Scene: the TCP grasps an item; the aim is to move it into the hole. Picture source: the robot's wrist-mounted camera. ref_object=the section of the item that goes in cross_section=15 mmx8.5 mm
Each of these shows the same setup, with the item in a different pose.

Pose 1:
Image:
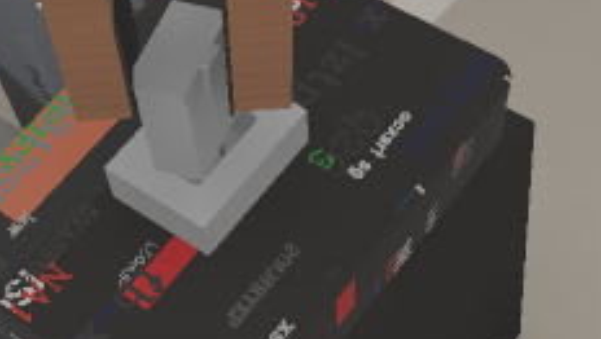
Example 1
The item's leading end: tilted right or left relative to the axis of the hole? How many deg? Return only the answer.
Right, 0.8 degrees
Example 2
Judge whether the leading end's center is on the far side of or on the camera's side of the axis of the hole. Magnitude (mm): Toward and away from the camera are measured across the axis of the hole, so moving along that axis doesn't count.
Camera's side, 1 mm
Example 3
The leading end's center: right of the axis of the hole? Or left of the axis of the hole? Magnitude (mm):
Left, 1 mm
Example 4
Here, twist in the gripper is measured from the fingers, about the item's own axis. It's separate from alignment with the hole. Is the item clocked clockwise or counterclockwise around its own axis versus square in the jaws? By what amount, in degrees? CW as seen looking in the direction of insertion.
Clockwise, 24.2 degrees
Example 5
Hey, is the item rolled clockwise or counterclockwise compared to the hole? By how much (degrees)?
Counterclockwise, 15.5 degrees
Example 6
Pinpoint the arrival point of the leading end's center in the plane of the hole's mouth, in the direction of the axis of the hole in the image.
[198, 146]

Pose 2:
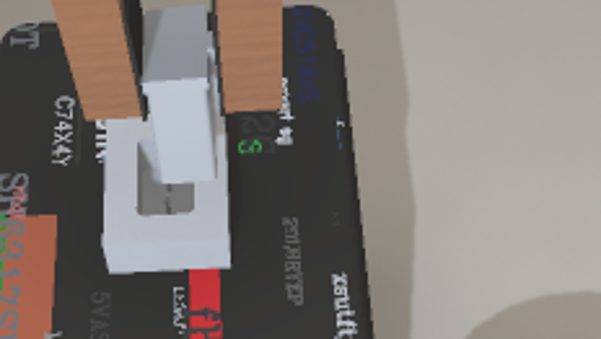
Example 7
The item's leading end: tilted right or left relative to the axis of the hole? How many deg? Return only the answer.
Right, 0.4 degrees
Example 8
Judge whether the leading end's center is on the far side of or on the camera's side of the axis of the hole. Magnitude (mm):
Camera's side, 4 mm
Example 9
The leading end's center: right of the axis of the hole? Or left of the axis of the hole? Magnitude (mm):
Right, 4 mm
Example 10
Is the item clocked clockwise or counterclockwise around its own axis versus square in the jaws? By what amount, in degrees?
Clockwise, 0.1 degrees
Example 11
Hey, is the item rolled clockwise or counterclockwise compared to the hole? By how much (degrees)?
0.0 degrees
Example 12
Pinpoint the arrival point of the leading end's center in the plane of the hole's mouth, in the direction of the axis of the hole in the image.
[193, 188]

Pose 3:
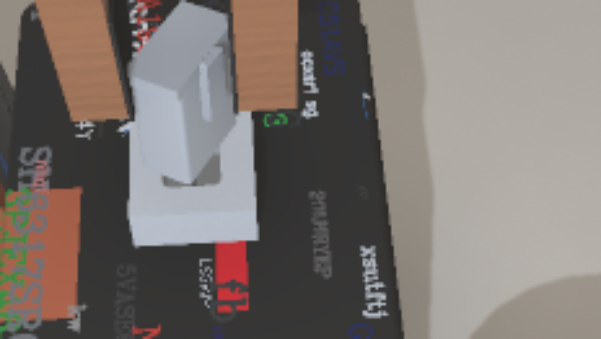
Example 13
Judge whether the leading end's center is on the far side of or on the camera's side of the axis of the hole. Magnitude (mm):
Camera's side, 4 mm
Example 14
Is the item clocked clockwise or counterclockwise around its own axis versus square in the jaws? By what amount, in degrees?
Clockwise, 30.6 degrees
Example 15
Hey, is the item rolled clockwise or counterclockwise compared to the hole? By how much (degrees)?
Clockwise, 30.6 degrees
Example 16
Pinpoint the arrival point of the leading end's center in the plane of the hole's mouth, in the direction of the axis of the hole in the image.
[193, 168]

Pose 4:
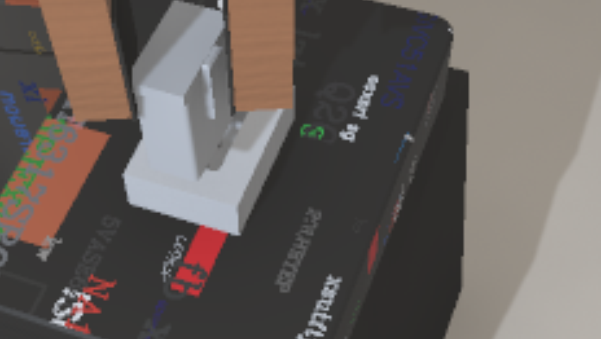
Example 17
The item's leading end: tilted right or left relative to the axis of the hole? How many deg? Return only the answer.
Right, 1.5 degrees
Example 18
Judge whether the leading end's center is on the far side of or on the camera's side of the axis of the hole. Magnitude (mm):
Camera's side, 9 mm
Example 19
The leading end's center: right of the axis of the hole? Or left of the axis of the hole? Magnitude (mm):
Left, 3 mm
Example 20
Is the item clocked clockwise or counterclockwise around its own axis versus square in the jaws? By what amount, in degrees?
Clockwise, 25.2 degrees
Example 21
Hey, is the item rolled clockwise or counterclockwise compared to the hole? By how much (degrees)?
Clockwise, 2.0 degrees
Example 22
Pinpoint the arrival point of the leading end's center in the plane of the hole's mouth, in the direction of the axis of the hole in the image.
[197, 174]

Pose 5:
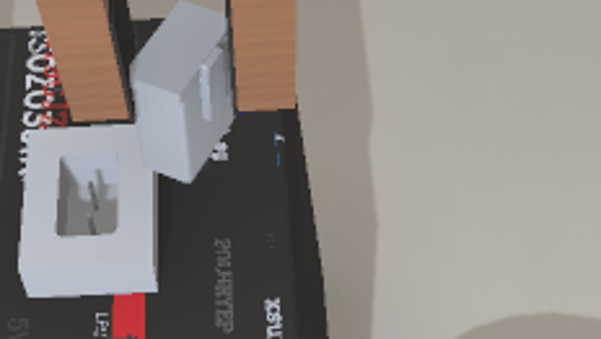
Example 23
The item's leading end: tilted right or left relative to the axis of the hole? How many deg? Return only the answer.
Left, 0.8 degrees
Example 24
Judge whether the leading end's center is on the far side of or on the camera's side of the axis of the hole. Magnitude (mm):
Far side, 6 mm
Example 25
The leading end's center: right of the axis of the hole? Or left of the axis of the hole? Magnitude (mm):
Right, 17 mm
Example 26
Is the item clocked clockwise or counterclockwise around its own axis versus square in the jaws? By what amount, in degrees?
Clockwise, 29.1 degrees
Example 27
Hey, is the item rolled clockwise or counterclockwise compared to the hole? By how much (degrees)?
Clockwise, 29.1 degrees
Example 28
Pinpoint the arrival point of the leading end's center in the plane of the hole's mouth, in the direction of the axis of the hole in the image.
[189, 144]

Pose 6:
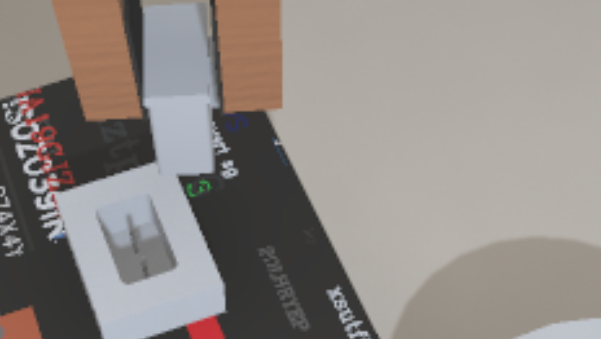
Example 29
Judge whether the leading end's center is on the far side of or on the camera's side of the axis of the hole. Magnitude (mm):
Far side, 10 mm
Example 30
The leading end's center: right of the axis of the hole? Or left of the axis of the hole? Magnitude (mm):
Right, 10 mm
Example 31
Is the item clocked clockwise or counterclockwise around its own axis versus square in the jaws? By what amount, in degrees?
0.0 degrees
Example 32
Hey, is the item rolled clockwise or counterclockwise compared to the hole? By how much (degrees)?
Clockwise, 18.4 degrees
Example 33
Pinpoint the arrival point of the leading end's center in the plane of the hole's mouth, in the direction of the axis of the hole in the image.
[190, 175]

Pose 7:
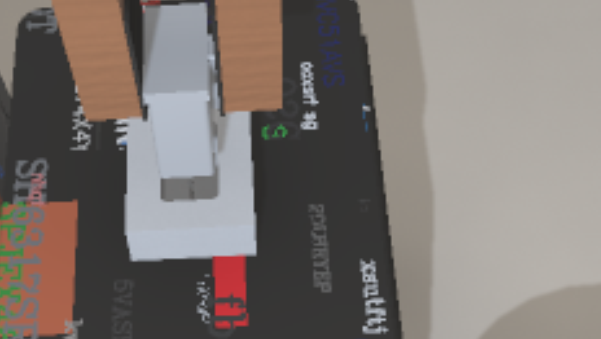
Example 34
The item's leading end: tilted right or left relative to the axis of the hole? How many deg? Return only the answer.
0.0 degrees
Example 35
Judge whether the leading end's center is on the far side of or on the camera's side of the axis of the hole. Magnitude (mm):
0 mm
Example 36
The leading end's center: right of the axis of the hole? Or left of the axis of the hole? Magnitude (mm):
0 mm
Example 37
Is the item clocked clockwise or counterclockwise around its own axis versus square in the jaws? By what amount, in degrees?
0.0 degrees
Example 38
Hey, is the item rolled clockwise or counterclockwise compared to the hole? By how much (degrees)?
0.0 degrees
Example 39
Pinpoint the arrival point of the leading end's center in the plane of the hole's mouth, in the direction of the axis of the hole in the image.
[189, 160]

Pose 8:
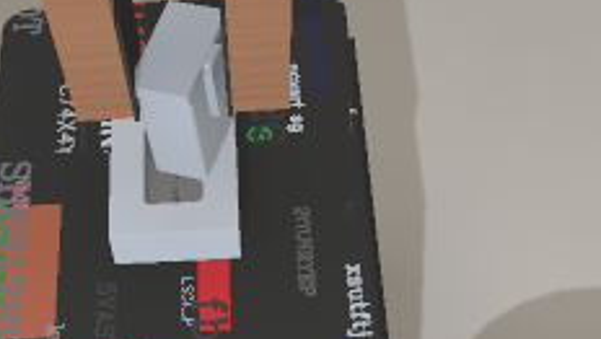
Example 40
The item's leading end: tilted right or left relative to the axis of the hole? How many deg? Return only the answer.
Right, 3.9 degrees
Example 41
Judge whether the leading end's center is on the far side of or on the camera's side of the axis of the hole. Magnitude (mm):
Far side, 1 mm
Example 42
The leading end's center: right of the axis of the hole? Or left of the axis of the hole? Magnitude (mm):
Right, 4 mm
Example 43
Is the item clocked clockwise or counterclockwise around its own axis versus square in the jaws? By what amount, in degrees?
Clockwise, 21.1 degrees
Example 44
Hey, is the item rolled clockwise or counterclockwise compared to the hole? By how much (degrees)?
Clockwise, 21.1 degrees
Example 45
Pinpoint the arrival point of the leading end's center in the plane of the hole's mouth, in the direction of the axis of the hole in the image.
[199, 155]
